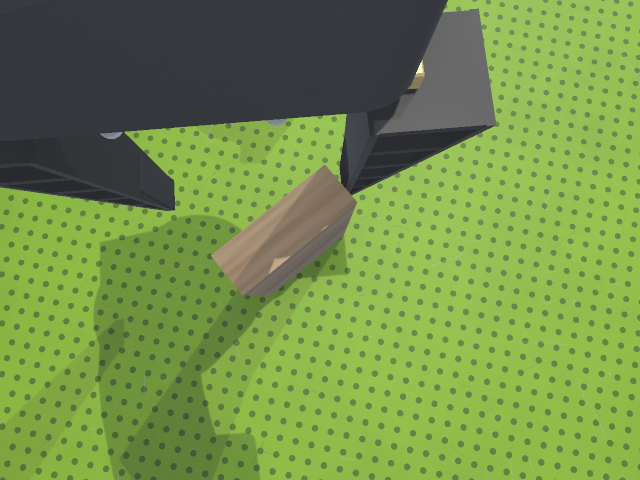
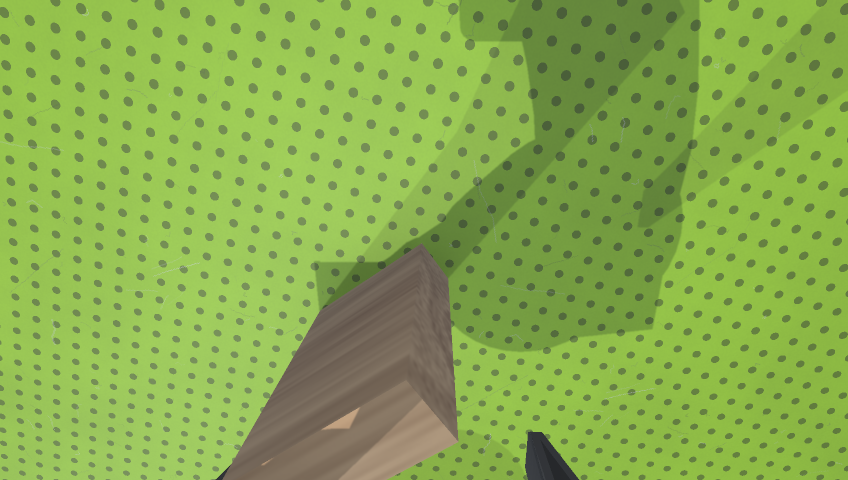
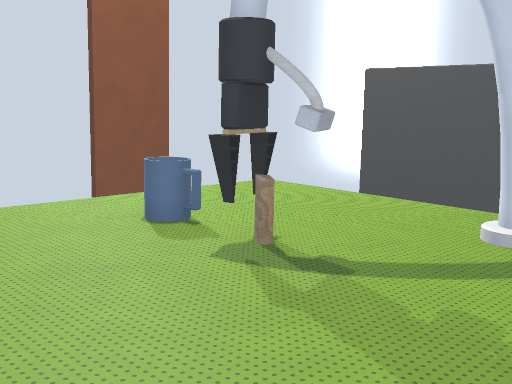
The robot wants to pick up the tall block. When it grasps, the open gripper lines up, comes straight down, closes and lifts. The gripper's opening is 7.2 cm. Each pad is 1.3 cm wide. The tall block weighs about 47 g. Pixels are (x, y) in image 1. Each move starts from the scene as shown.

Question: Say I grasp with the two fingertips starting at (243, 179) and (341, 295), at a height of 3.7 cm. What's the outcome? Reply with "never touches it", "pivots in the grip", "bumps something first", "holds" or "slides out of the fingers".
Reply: holds

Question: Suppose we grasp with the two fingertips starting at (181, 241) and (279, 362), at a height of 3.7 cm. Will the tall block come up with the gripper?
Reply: No

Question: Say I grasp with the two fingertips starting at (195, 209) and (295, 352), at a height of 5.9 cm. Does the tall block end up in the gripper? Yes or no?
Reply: Yes

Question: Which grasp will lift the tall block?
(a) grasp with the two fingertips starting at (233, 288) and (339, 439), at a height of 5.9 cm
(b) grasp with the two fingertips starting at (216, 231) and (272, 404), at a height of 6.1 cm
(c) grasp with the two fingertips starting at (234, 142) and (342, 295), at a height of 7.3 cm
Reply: (c)

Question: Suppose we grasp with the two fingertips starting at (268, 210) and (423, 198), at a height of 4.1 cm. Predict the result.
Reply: A finger catches its edge, and pushes it aside.
